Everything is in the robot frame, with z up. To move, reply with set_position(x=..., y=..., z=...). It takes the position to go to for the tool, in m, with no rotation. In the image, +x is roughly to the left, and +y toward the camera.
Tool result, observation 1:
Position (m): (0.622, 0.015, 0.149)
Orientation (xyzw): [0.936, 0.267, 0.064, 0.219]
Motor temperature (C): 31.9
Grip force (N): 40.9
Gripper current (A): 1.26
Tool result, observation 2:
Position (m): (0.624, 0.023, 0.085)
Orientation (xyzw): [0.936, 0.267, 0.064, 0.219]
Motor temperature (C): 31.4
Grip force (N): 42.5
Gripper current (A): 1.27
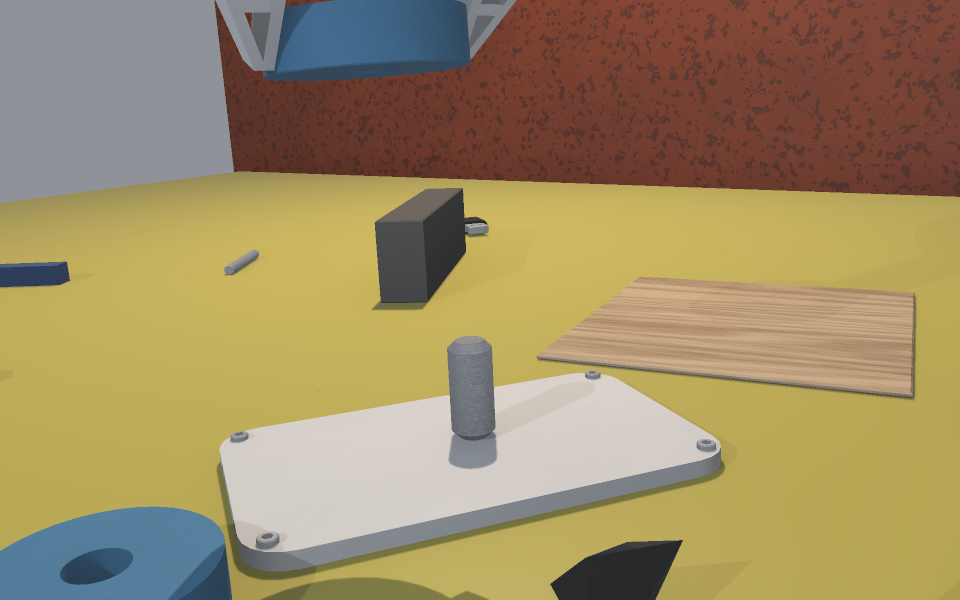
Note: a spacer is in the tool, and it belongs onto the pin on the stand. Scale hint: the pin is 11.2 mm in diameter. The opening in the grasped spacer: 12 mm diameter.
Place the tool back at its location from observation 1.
set_position(x=0.622, y=0.015, z=0.149)
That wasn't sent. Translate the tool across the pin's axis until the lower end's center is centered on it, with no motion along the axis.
set_position(x=0.604, y=0.010, z=0.085)
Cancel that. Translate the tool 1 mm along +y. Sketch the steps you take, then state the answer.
Now at (0.624, 0.023, 0.085)
Move by (0.000, 0.001, 0.000)
x: 0.624 + 0.000 = 0.624
y: 0.023 + 0.001 = 0.024
z: 0.085 + 0.000 = 0.085
Answer: set_position(x=0.624, y=0.024, z=0.085)
